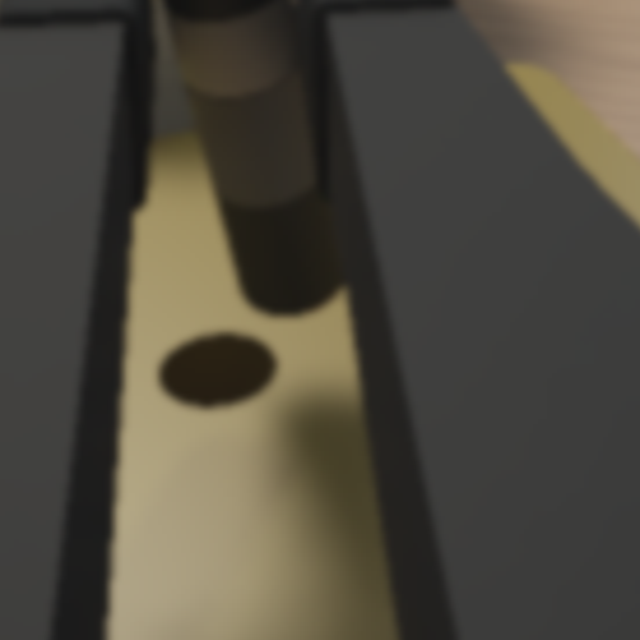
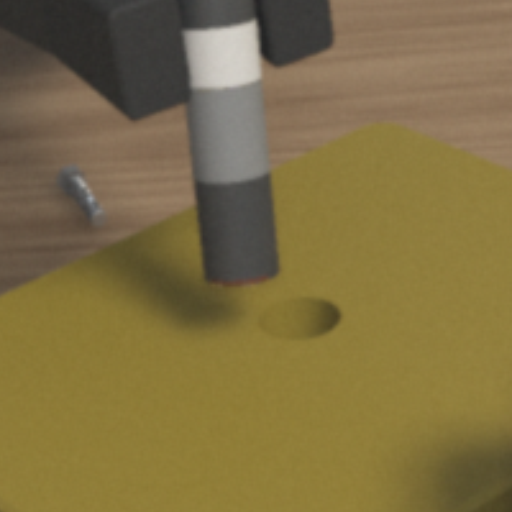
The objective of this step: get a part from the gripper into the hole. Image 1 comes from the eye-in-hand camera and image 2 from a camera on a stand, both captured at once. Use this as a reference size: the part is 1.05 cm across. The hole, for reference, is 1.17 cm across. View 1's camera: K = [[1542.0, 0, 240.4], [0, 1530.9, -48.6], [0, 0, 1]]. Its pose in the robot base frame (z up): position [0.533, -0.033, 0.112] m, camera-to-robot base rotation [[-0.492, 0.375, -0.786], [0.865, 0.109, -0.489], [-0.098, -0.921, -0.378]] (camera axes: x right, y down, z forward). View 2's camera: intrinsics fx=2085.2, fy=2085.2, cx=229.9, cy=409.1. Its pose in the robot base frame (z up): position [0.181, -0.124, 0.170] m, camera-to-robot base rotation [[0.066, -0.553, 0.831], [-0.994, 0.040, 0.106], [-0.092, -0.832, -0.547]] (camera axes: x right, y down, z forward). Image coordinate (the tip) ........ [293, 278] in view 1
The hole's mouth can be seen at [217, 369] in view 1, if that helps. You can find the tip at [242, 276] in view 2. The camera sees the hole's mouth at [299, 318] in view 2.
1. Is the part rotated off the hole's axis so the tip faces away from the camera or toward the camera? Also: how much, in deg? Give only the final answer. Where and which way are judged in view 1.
Away, 12°
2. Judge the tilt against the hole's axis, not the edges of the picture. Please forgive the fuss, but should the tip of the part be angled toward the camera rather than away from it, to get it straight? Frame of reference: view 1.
Yes
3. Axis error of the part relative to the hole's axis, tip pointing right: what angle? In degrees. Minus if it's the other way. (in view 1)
6
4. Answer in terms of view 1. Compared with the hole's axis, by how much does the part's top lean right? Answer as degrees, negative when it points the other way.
-6
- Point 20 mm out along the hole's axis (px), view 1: [194, 191]
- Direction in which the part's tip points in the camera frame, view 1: [0.18, 0.81, 0.56]
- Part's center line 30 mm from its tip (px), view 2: [219, 59]
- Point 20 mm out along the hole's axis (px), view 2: [288, 191]
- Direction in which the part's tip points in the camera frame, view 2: [0.10, 0.93, 0.34]
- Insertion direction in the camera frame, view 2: [0.09, 0.83, 0.55]
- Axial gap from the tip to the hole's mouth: 9.6 mm
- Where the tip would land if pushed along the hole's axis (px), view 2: [248, 336]
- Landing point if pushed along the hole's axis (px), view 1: [301, 361]
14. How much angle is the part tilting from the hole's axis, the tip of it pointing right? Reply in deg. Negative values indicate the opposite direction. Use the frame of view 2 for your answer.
0
